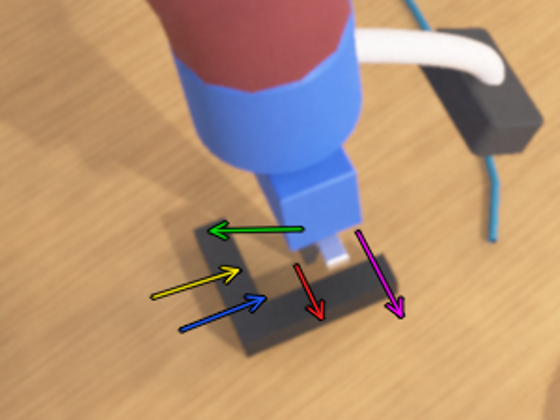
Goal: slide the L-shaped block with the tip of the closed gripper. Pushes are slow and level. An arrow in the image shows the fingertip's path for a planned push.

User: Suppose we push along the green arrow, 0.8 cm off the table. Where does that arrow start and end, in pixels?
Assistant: From (301, 229) to (211, 230)

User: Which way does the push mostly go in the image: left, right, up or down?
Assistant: left

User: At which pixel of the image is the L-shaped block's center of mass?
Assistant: (281, 291)

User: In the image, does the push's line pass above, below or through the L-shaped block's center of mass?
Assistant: Above it

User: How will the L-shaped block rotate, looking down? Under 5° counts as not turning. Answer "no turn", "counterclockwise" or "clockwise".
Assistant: counterclockwise
